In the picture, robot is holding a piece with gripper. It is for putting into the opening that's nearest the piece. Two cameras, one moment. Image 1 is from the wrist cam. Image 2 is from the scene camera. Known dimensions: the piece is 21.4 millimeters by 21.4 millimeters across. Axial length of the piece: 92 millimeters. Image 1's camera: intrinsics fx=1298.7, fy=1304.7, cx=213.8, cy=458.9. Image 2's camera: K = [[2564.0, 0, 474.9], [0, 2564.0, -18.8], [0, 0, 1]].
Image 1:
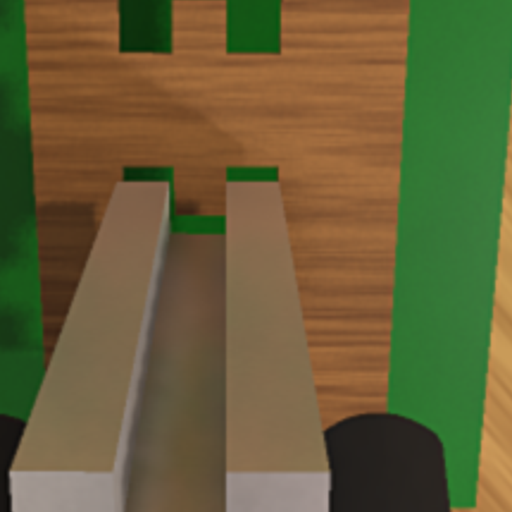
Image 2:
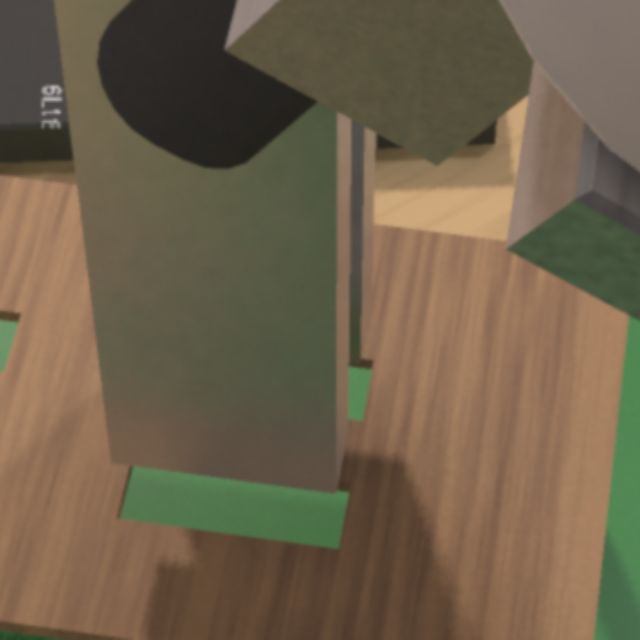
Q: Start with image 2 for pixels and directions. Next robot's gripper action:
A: It's lined up and straight, so guide it straight in.

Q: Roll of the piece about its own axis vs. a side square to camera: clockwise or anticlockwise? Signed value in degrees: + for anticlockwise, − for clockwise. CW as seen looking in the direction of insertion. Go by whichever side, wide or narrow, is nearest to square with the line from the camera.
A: -13
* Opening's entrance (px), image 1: (200, 243)
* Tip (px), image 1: (198, 261)
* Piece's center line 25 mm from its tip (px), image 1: (194, 318)
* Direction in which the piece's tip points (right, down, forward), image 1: [0.01, -0.40, 0.92]
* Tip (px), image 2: (244, 382)
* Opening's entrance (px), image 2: (248, 437)
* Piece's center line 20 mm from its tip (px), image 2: (239, 262)
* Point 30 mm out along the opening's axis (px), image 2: (239, 260)
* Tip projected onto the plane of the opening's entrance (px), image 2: (247, 438)
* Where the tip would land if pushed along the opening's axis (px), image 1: (199, 243)
